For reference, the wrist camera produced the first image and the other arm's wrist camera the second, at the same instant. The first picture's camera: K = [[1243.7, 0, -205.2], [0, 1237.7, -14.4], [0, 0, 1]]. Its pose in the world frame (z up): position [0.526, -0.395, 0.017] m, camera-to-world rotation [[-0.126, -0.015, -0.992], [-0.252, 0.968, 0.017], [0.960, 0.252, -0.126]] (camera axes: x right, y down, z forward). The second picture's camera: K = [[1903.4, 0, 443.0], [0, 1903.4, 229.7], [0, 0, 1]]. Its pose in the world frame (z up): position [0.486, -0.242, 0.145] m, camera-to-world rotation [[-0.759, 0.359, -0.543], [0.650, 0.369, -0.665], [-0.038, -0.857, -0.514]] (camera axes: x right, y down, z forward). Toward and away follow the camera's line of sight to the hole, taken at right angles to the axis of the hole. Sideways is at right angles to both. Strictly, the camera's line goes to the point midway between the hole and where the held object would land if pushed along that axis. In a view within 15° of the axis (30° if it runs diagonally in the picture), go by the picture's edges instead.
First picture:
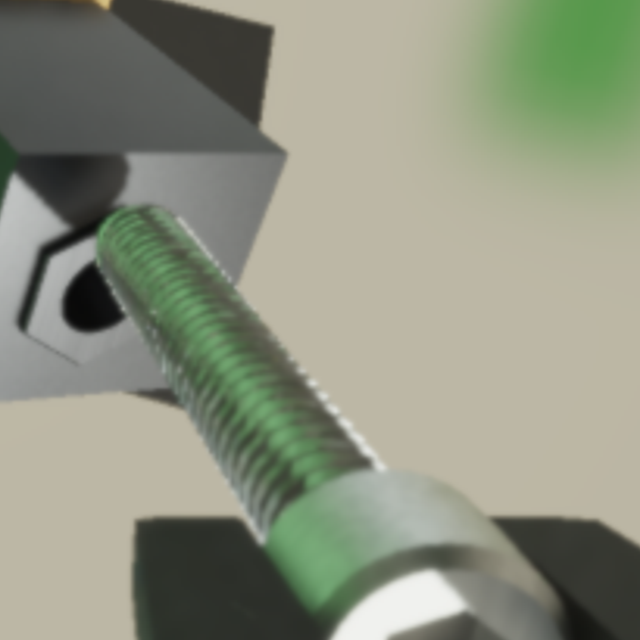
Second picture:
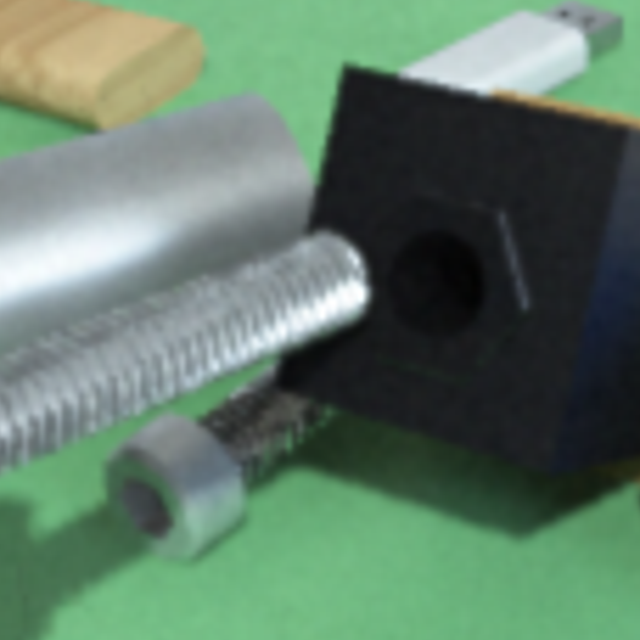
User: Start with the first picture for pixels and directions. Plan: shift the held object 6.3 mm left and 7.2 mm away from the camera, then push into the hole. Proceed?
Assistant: No. Tilt the held object's rear end 5° right and 23° away from the camera, pivoting on its tip. Then make that move, and guide it straight in.
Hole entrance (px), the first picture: (105, 292)
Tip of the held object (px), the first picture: (140, 245)
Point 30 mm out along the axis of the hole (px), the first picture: (283, 498)
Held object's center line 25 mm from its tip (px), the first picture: (221, 360)
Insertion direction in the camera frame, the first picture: [-0.32, -0.41, 0.86]
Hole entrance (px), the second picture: (436, 285)
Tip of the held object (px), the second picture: (333, 277)
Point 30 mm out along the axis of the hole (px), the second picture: (284, 279)
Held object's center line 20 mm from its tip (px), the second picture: (187, 337)
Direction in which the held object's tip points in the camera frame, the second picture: [0.64, -0.26, 0.72]
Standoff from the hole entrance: 4.3 mm
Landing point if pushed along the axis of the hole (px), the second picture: (353, 278)
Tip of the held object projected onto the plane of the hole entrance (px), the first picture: (118, 221)
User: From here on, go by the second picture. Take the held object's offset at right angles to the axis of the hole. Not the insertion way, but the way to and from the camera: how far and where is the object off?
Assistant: 9.5 mm too far from the camera
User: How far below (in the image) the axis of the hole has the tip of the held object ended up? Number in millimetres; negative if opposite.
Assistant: -0.4
